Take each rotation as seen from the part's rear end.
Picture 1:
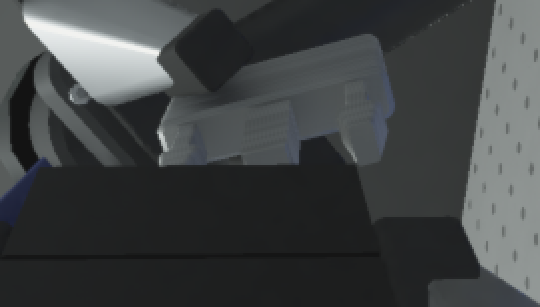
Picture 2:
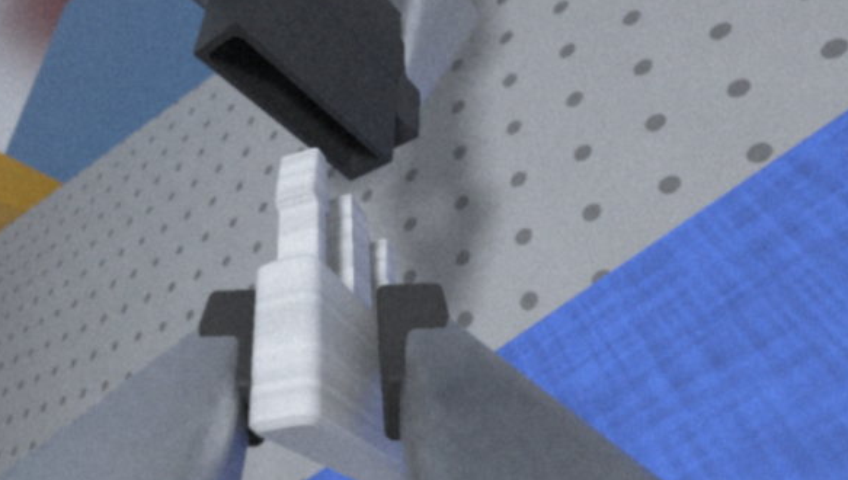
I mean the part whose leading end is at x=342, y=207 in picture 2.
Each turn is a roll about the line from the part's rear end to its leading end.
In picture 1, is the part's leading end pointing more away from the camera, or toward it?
toward
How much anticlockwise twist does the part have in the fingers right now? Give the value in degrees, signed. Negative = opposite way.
+23
